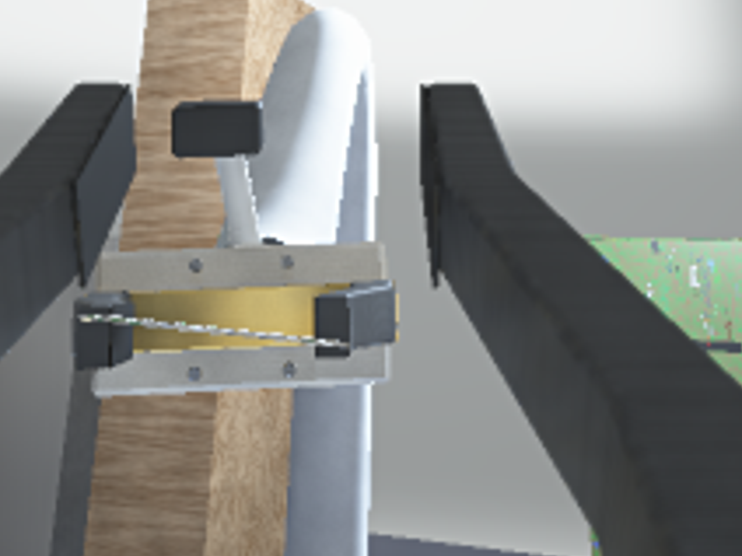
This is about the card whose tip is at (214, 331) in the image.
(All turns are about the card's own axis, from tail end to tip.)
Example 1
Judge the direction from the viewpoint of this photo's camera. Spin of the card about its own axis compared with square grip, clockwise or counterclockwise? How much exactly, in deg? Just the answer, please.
Clockwise, 8 degrees
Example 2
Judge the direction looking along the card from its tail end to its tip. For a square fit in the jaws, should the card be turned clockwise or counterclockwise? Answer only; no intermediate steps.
Clockwise
